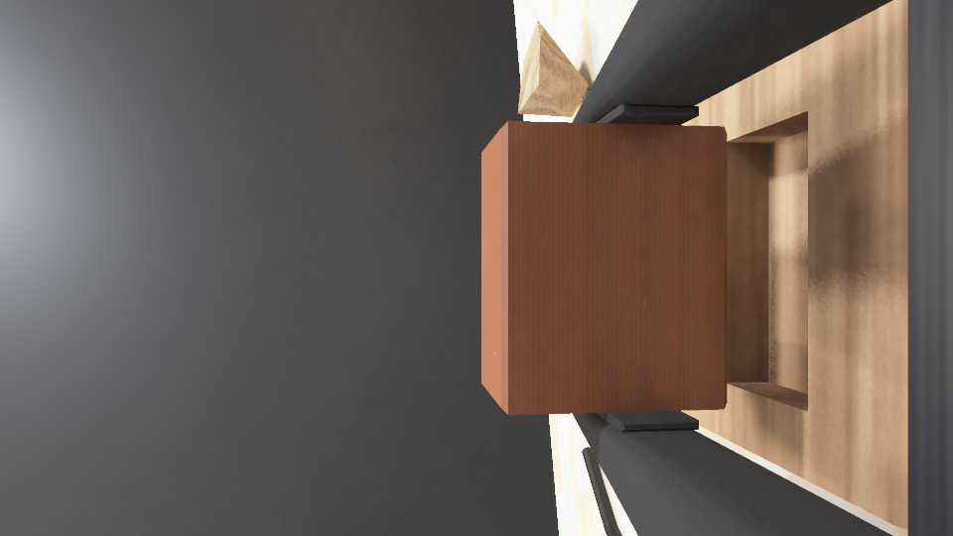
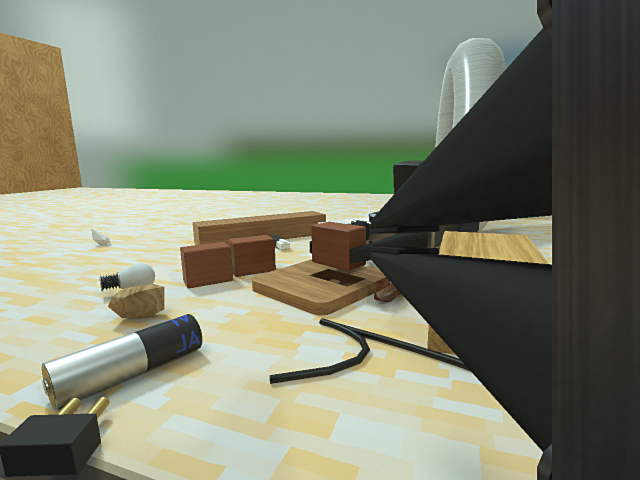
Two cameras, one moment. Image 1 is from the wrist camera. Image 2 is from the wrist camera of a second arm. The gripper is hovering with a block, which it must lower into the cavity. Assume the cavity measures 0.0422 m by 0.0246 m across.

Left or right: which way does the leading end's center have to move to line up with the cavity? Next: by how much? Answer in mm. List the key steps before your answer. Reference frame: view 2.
Leading end at (338, 264), cavity at (337, 277)
Gap along the axis ≈ 11.2 mm
Pushed straight in, it lands at (338, 277)
Its miss has a component of 1.5 px right
Scale that way ≈ 1.21 px/mm
Offset = 1.5 / 1.21 = 1.2 mm
Answer: 1.2 mm left
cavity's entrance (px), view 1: (761, 262)
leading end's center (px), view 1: (696, 267)
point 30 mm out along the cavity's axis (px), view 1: (575, 261)
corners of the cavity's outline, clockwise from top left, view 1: (724, 142), (808, 110), (808, 411), (724, 382)
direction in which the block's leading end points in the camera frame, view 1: [0.99, 0.00, 0.12]
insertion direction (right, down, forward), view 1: [0.99, 0.00, 0.12]
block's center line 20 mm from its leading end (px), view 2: (338, 240)
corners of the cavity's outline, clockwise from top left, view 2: (308, 275), (328, 268), (366, 278), (347, 286)
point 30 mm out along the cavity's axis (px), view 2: (336, 241)
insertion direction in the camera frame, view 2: [0.02, 0.97, 0.22]
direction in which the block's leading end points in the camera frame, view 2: [0.02, 0.98, 0.22]
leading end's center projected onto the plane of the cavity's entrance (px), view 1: (764, 267)
